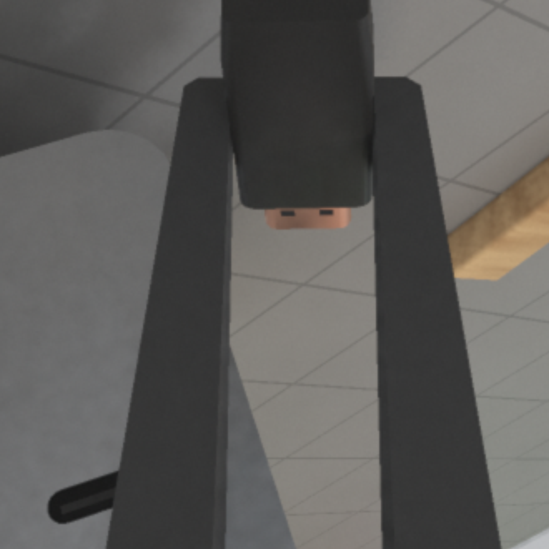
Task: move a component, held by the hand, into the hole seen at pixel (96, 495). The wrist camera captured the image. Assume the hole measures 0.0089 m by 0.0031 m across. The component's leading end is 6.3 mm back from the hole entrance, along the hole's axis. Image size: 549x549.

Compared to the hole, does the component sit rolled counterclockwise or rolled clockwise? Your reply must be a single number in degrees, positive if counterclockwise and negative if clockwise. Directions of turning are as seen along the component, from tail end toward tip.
-19
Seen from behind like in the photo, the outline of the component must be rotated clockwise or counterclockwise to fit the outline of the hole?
counterclockwise
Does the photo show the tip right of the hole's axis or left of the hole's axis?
right
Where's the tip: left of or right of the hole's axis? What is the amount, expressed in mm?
right, 23.7 mm
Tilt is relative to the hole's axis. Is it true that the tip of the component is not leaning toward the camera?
No
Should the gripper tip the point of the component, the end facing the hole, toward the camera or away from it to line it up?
Away from it
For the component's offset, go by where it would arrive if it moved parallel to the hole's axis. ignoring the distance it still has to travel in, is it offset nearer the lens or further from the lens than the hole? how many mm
further from the lens, 20.1 mm
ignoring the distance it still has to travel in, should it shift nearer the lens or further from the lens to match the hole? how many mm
nearer the lens, 20.1 mm
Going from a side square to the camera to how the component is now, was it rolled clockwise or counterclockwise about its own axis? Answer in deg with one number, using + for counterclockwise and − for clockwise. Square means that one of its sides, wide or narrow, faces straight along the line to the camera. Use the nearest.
-3
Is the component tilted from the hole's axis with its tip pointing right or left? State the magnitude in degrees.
right, 1 deg
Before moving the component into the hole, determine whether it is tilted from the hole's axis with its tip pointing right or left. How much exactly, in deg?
right, 1 deg
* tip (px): (308,218)
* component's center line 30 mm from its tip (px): (296,27)
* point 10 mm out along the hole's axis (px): (80,463)
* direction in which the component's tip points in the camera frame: [0.03, 0.59, 0.80]
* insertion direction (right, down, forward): [0.00, 0.54, 0.84]
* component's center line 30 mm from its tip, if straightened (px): (308,46)
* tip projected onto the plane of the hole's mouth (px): (308,246)
